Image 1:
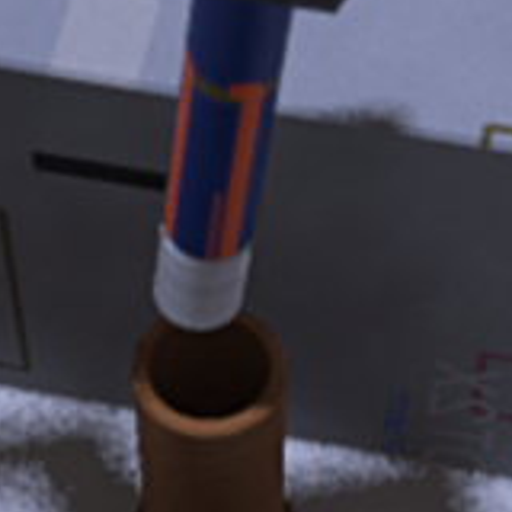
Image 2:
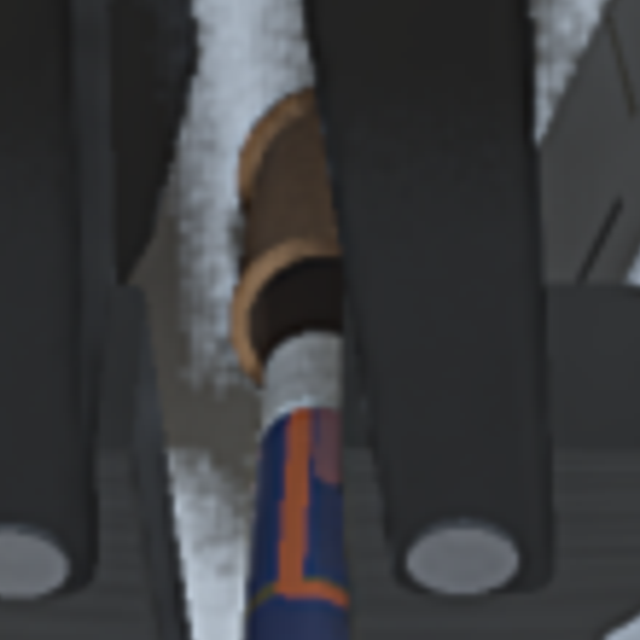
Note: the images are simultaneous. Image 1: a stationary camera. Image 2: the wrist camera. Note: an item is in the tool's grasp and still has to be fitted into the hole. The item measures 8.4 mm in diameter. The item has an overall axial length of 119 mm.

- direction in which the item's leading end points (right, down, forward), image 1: [-0.10, 0.50, 0.86]
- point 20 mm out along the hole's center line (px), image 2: (313, 425)
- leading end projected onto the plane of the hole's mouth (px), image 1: (199, 367)
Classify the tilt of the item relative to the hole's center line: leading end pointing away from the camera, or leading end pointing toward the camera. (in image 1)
toward
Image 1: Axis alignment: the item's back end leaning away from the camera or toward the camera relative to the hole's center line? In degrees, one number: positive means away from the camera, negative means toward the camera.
1.5
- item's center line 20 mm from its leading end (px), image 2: (311, 514)
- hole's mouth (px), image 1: (209, 367)
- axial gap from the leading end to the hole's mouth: 12.5 mm
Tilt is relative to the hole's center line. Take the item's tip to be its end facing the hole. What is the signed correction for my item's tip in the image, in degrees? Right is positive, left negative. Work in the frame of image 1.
6.5°
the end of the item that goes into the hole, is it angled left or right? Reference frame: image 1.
left
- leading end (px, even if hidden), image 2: (319, 375)
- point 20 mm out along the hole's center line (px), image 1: (205, 253)
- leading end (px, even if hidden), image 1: (197, 298)
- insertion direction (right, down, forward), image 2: [0.00, -0.60, 0.80]
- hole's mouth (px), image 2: (323, 326)
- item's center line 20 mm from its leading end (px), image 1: (217, 168)
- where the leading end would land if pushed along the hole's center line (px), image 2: (325, 316)
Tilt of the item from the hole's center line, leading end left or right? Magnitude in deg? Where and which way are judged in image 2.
1.3° left
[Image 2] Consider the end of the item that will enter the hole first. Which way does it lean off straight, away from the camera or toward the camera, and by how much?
Toward the camera, 6.5°
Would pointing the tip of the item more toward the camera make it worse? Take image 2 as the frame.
Yes
